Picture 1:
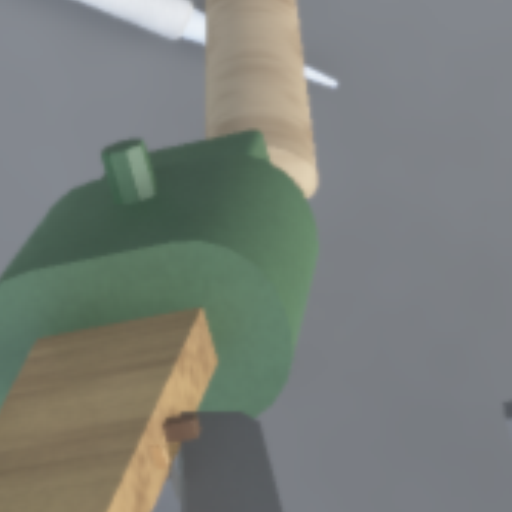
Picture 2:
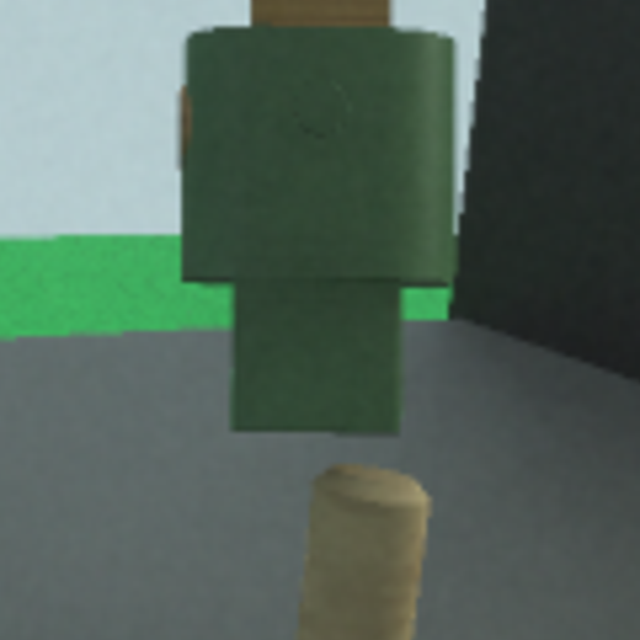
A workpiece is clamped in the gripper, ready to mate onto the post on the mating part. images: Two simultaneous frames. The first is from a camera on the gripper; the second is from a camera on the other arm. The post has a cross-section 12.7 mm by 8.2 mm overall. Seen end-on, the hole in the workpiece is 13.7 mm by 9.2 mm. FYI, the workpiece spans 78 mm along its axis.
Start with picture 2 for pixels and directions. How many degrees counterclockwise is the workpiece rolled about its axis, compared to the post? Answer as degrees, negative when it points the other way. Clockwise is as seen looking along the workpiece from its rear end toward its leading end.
20

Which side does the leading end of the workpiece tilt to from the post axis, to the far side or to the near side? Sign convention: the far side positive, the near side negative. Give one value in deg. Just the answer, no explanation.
-13

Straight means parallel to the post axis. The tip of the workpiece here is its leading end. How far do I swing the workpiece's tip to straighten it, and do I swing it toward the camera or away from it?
13°, away from the camera

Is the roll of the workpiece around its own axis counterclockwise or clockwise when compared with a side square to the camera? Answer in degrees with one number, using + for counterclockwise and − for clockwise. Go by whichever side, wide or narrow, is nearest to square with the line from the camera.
0

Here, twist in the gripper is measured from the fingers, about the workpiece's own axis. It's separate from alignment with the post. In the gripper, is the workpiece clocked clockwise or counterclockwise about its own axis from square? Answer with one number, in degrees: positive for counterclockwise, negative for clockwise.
17

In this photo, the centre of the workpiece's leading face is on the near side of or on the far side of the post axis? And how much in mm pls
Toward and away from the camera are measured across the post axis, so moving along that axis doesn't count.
Far side, 2.0 mm

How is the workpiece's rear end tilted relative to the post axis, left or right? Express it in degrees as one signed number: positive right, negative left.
-5

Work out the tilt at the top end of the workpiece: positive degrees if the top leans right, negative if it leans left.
-5°
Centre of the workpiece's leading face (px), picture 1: x=200, y=198
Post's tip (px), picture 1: x=261, y=186
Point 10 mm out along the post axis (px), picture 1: x=264, y=234
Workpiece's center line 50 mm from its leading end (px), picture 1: x=105, y=393
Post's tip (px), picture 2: x=373, y=473
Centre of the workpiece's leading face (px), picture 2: x=315, y=431
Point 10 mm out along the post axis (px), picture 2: x=384, y=380
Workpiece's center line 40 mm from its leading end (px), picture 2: x=320, y=54
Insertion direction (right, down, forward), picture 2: [-0.10, 0.94, 0.32]
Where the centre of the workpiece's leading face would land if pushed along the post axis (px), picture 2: x=311, y=461
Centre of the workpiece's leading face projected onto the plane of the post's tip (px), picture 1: x=200, y=183

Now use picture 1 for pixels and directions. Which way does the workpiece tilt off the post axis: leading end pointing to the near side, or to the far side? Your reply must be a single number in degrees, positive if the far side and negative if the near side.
12

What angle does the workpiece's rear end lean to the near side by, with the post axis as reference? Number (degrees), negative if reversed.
12
